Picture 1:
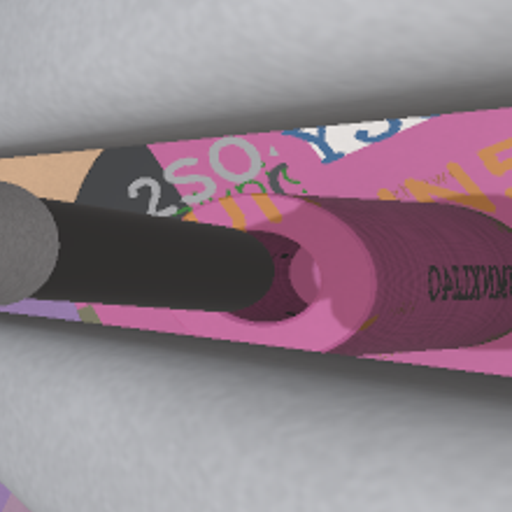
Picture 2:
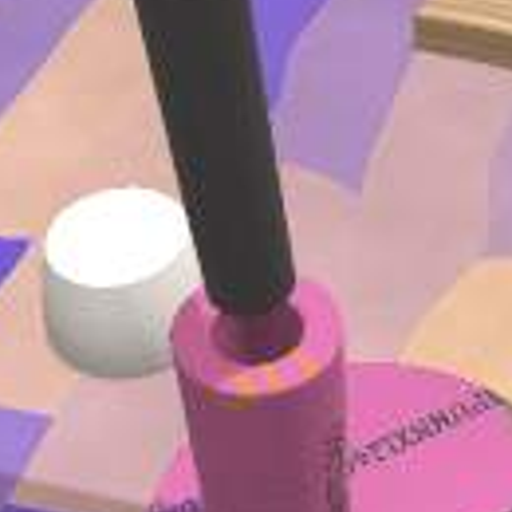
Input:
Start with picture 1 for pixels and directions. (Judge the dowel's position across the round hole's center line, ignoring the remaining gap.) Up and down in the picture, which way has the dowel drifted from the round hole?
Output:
Up
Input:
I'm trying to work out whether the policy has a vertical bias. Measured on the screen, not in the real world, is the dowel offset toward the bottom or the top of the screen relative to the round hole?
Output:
Top
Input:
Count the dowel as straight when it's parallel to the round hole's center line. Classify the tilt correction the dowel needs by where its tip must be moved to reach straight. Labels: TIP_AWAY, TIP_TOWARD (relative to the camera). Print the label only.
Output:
TIP_TOWARD
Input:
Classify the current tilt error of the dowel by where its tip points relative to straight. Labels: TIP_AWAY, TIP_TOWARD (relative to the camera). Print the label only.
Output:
TIP_AWAY
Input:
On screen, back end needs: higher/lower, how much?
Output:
Lower, 3°
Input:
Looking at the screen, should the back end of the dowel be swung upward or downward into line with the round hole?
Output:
downward
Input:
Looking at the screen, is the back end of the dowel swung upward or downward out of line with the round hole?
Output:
upward
